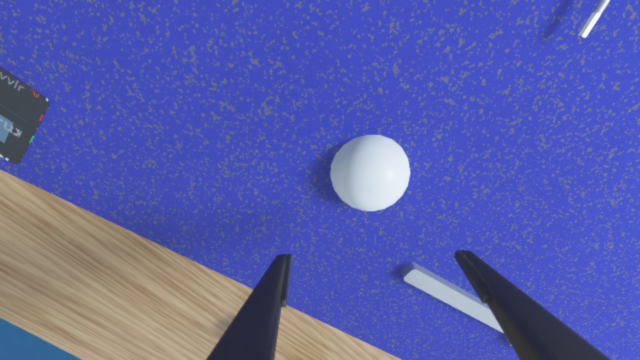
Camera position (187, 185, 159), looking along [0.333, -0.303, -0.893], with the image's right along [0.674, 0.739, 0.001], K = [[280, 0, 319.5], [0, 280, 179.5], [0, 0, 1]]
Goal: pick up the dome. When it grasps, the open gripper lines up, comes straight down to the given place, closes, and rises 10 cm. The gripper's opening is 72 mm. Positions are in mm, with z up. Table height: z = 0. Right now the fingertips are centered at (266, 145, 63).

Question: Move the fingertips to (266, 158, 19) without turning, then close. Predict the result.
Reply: It slips out of the fingers as they lift.
